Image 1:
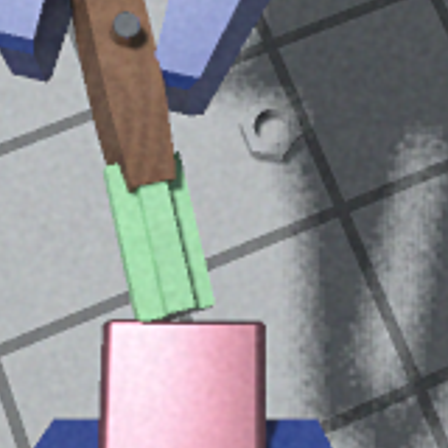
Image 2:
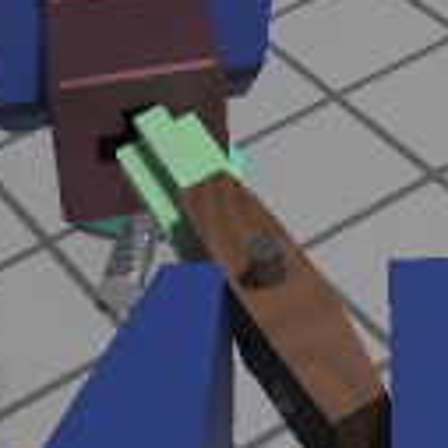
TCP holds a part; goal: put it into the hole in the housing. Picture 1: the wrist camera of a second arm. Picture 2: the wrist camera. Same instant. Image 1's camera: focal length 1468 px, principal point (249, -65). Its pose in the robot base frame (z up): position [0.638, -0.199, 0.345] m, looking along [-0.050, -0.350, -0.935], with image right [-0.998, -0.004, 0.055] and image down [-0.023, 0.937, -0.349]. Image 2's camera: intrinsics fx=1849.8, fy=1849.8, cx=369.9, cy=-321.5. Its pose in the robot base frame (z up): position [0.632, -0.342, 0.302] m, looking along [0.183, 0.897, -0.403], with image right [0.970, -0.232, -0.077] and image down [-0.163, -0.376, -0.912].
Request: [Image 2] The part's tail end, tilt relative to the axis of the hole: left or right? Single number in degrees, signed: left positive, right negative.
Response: -14.3

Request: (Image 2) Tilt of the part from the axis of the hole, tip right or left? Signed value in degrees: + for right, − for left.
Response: -14.3

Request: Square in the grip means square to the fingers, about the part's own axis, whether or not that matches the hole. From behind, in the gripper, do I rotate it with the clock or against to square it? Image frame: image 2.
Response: with

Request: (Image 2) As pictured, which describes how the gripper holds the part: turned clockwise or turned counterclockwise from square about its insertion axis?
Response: It's held turned counterclockwise from square.

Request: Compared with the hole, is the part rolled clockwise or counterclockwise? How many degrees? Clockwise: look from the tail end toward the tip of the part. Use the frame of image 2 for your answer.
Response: 11.9° counterclockwise

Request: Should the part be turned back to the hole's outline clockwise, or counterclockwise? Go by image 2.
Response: clockwise

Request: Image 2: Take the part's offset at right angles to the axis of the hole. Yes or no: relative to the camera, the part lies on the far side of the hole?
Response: No

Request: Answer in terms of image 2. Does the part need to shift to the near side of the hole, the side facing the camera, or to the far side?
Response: far
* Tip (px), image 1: (175, 315)
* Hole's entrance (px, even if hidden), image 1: (187, 327)
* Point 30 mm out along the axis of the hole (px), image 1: (193, 19)
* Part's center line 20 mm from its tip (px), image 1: (129, 109)
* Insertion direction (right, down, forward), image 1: [0.00, 0.94, -0.35]
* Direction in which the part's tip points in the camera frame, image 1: [0.24, 0.91, -0.32]
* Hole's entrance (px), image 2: (143, 145)
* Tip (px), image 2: (157, 142)
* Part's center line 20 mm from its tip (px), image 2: (255, 283)
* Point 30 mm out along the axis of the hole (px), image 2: (195, 403)
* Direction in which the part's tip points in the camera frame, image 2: [-0.46, -0.32, 0.83]
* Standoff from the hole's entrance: 1.0 mm
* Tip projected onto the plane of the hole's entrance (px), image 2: (155, 135)
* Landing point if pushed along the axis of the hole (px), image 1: (175, 326)

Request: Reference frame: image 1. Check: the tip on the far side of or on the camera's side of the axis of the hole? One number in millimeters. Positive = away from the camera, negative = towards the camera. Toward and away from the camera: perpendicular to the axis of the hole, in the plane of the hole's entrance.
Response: -0.8

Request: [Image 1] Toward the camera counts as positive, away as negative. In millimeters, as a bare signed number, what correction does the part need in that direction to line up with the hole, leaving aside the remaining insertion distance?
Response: -0.8

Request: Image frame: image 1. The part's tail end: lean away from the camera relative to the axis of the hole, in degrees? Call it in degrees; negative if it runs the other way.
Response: -0.4
